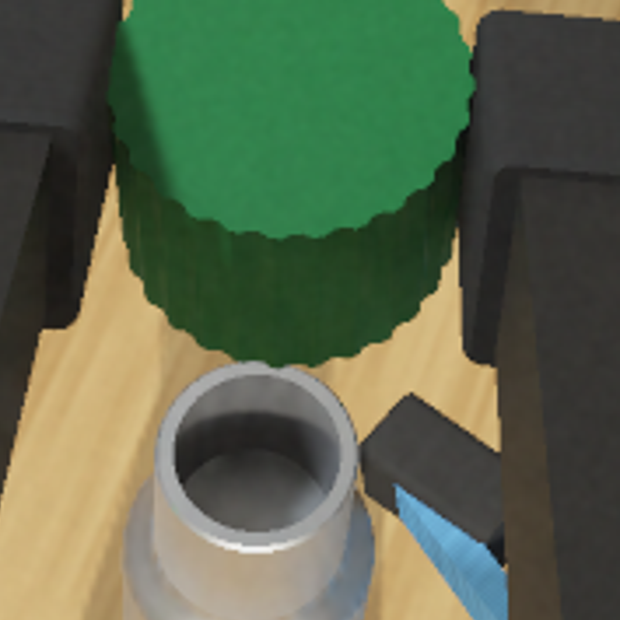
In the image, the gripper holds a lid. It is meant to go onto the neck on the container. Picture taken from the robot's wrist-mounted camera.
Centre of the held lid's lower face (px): [289, 213]
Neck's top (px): [257, 451]
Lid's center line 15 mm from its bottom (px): [290, 92]
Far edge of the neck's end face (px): [266, 358]
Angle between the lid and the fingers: 61 degrees
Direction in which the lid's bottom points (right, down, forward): [-0.04, 0.59, 0.81]
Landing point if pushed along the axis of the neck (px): [267, 447]

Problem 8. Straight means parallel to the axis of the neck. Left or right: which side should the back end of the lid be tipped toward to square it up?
Right

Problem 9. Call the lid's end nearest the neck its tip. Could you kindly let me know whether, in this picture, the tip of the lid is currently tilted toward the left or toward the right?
The tip is tilted toward the right.

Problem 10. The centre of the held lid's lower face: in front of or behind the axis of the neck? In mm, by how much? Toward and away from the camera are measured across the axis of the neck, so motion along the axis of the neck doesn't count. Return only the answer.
Behind, 0.4 mm

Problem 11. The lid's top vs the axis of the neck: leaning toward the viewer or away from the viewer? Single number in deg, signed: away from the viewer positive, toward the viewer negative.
-1

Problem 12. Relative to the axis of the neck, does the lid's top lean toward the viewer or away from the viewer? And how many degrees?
Toward, 1 degree
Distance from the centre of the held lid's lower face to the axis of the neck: 0.8 mm
